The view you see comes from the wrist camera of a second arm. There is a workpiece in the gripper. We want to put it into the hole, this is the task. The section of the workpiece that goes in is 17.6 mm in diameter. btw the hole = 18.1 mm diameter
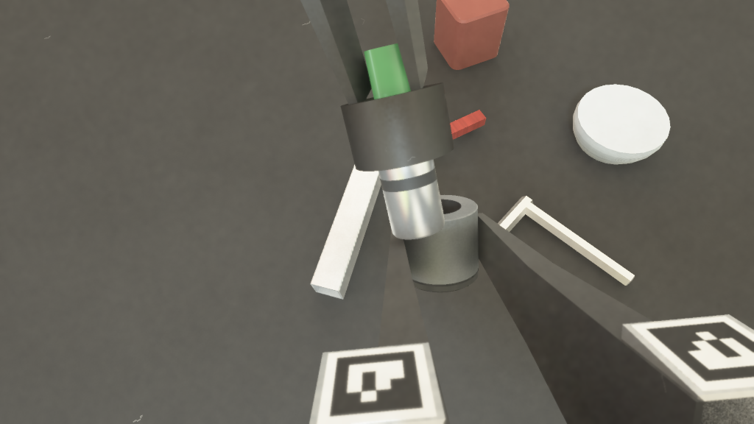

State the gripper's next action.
Swing the workpiece's tail end 7 degrees right, pivoting on its tip. Shift the workpiece 7.0 mm right and 24.8 mm farther from the camera. Then push it straight in.
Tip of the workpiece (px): [418, 229]
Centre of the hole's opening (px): [437, 206]
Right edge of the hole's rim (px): [461, 205]
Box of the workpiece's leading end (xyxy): [394, 219, 444, 239]
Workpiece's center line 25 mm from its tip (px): [403, 155]
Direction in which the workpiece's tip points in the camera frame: [0.21, 0.93, 0.30]
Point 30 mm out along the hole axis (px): [433, 127]
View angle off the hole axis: 71 degrees
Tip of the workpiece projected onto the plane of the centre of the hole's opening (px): [419, 232]
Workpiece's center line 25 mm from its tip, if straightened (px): [413, 154]
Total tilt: 8 degrees
